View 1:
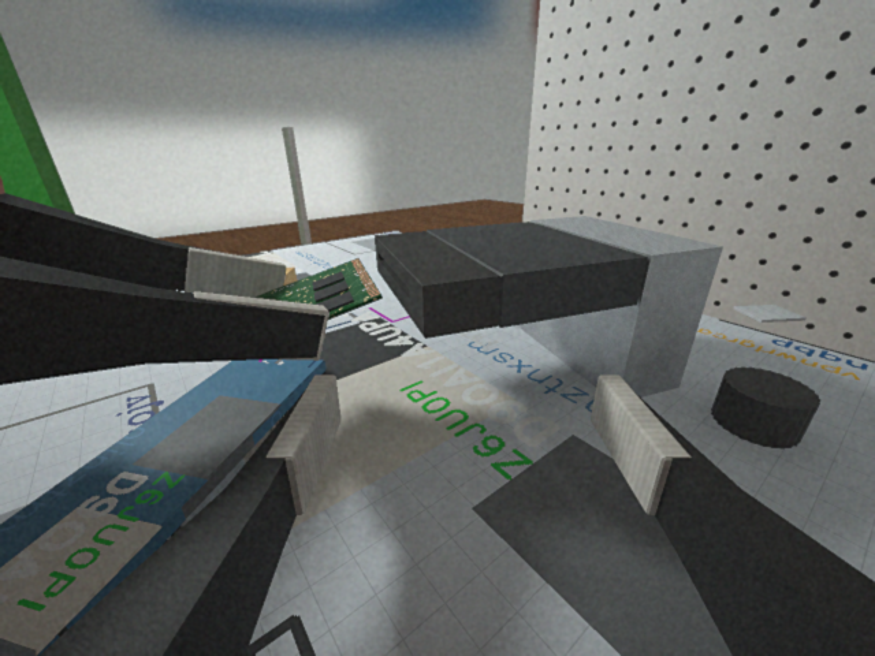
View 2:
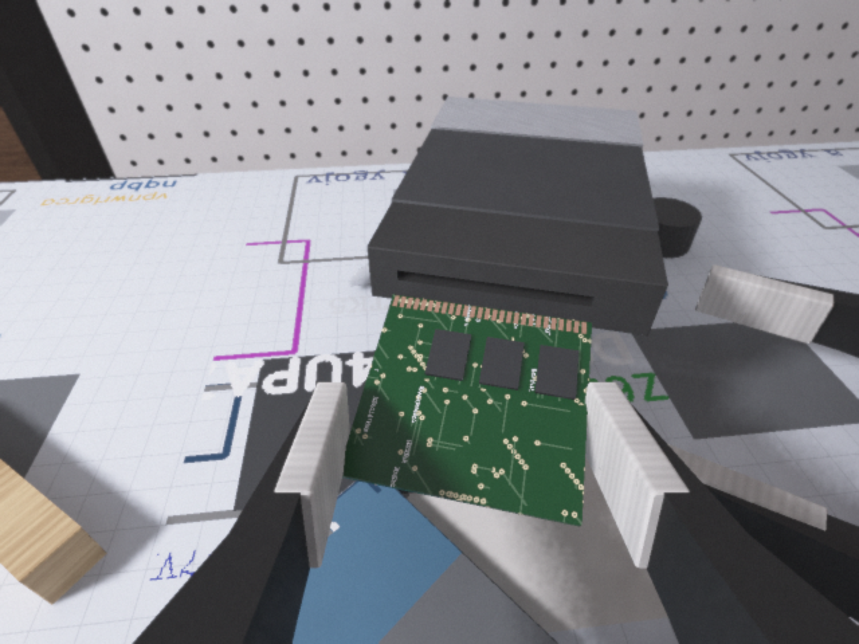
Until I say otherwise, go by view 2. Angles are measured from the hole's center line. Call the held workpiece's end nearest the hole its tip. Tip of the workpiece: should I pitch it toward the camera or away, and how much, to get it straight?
Away, 15°

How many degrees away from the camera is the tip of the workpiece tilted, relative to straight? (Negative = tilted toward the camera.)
-15°
